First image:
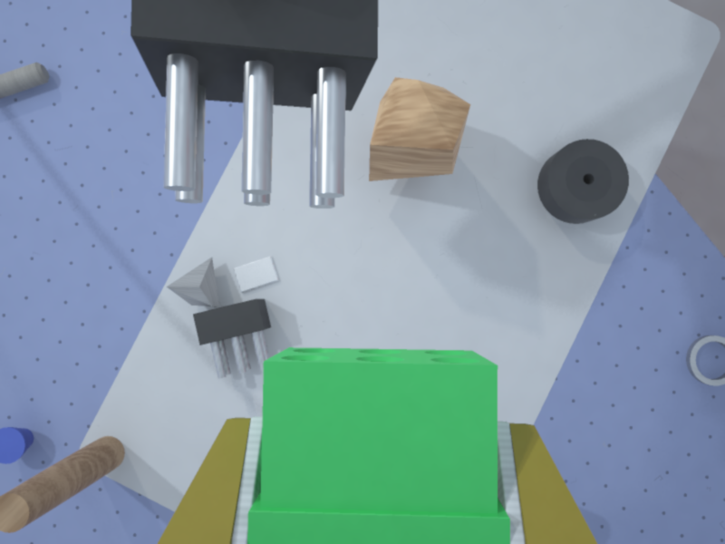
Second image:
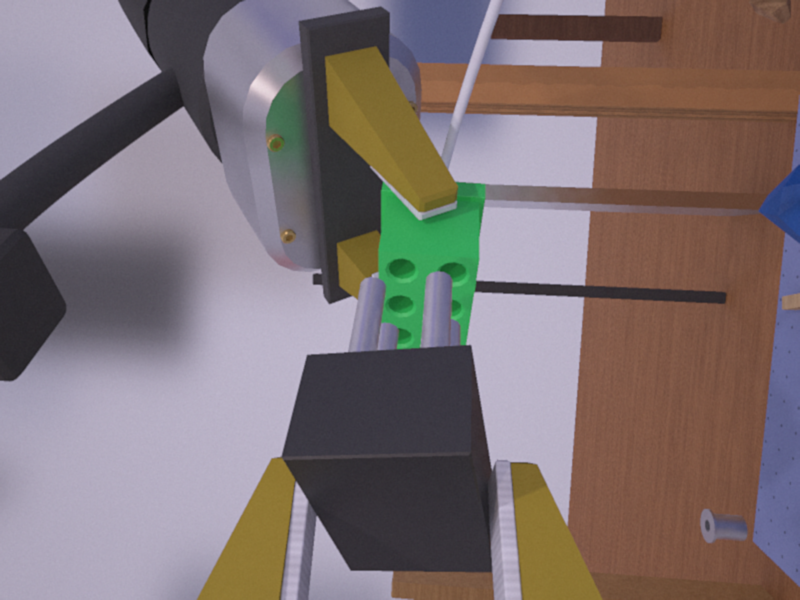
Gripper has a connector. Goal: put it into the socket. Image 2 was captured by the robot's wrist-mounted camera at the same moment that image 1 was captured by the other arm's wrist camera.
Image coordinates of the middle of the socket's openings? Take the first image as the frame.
x=379, y=355

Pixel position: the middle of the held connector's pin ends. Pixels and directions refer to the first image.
x=256, y=198

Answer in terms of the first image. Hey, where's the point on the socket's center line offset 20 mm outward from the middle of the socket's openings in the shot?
x=381, y=239

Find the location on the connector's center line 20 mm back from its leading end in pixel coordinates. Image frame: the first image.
x=259, y=84

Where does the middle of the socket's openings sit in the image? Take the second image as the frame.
x=424, y=308

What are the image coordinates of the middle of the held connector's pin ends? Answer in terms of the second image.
x=417, y=329

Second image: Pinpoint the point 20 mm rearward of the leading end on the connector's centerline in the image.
x=409, y=415

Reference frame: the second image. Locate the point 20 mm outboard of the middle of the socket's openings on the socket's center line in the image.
x=419, y=371

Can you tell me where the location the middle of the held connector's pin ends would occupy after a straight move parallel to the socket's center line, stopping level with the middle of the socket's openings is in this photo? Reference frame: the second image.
x=424, y=240

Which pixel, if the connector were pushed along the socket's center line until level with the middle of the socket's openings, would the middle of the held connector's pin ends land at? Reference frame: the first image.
x=253, y=353

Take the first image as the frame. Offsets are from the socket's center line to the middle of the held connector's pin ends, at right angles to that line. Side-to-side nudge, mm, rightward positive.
21.6 mm

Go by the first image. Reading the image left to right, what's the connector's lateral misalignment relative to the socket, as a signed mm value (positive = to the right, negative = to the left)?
-21.6 mm

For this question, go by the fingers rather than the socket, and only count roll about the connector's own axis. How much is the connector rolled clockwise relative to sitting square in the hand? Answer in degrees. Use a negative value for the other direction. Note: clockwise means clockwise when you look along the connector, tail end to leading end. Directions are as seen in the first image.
-11

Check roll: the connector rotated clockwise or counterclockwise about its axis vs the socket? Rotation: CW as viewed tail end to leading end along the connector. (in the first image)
counterclockwise
